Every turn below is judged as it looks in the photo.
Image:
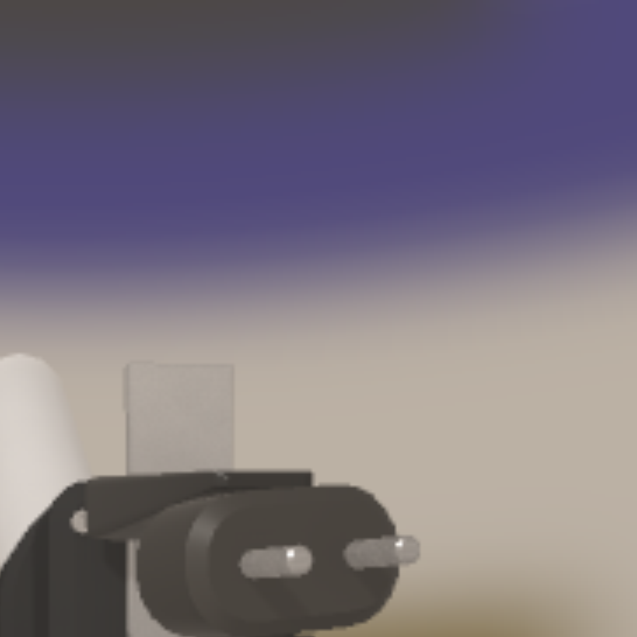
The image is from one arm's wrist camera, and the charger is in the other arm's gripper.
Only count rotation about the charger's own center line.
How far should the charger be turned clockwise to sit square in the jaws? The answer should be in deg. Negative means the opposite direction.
+6.4
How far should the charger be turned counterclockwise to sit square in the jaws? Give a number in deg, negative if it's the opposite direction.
-6.4
